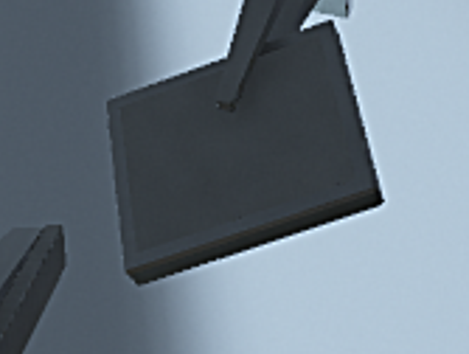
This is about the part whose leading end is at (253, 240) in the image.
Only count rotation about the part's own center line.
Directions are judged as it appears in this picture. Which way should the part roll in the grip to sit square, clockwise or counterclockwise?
clockwise
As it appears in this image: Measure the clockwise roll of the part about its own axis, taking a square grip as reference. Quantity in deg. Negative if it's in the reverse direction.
-12.8
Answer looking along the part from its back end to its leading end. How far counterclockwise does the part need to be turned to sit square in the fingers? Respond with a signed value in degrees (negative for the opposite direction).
+12.8
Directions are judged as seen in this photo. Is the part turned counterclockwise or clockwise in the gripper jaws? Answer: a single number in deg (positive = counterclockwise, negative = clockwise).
+12.8
